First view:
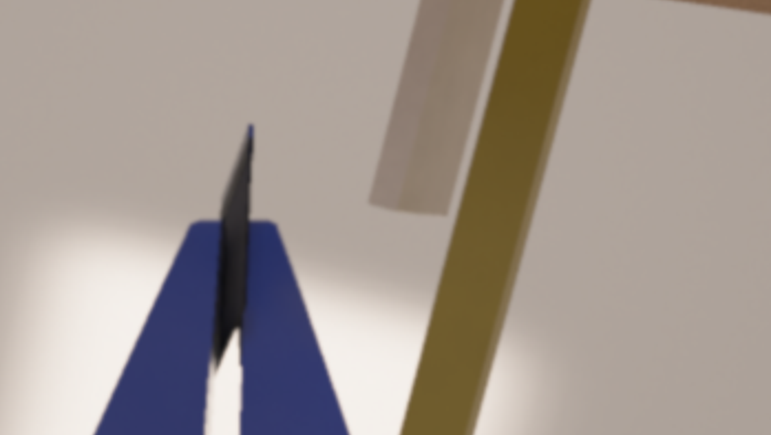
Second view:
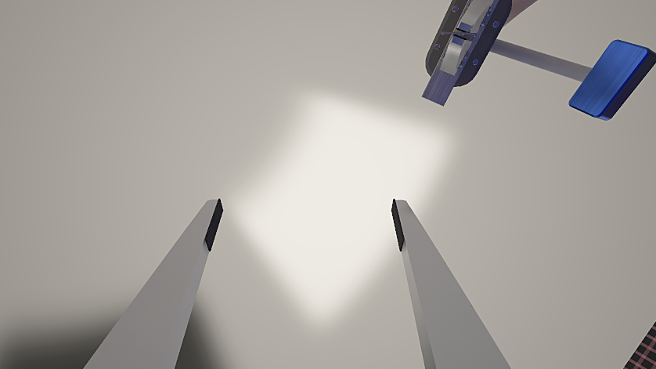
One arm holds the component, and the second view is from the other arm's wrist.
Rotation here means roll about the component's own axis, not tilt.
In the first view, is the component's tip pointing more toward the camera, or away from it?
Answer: Away

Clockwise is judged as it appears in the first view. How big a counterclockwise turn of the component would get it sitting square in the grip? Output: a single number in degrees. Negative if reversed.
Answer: 18

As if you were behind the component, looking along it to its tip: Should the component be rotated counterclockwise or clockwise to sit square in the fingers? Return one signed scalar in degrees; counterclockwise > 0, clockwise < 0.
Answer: 18

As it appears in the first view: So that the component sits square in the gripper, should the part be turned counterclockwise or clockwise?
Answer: Counterclockwise
